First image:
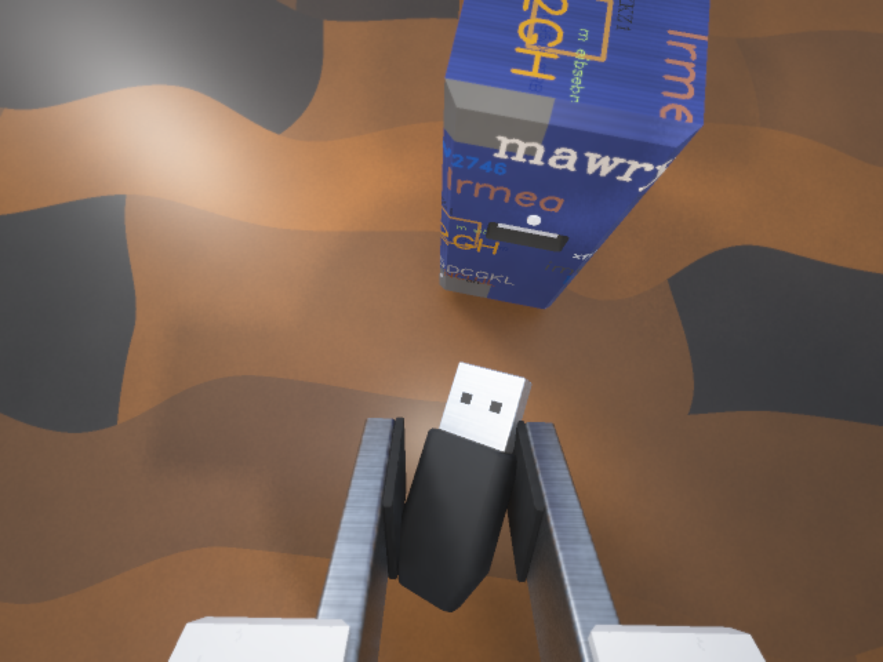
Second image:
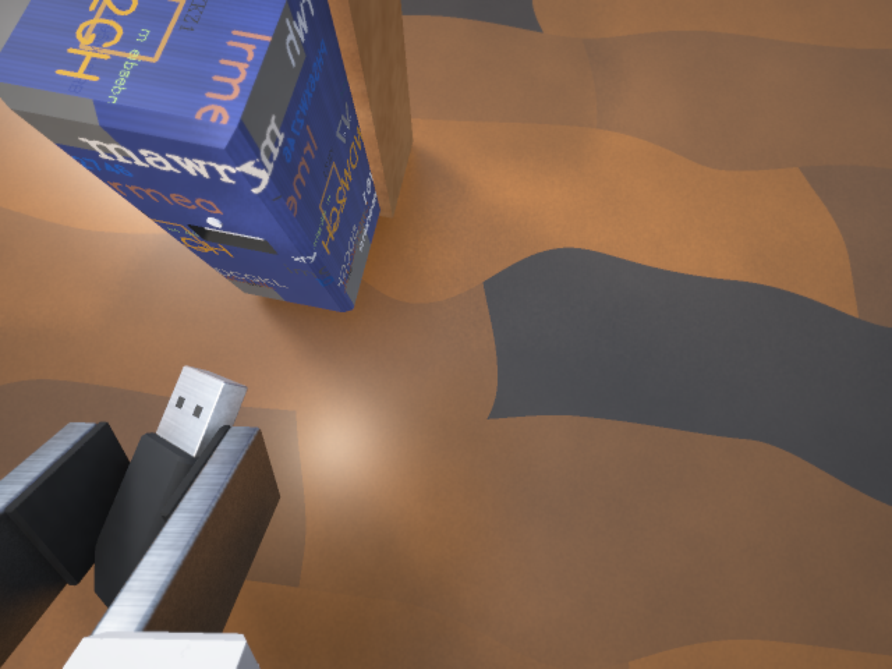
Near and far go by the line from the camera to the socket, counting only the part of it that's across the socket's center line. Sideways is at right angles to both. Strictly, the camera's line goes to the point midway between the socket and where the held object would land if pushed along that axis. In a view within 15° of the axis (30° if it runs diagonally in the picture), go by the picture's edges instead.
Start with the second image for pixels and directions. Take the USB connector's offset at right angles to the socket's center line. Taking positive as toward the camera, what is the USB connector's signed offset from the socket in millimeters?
-6.9 mm

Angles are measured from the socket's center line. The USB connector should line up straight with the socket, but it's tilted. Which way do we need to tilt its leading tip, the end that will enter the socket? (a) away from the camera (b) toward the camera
a

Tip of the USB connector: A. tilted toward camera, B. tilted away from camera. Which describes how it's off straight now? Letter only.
A

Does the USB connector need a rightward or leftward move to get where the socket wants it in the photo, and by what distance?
Leftward, 4.0 mm

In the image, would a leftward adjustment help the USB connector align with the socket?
Yes

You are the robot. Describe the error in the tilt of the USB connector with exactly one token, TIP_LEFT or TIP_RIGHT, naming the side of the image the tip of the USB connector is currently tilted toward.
TIP_RIGHT

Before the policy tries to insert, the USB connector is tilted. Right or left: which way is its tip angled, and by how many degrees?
Right, 3 degrees
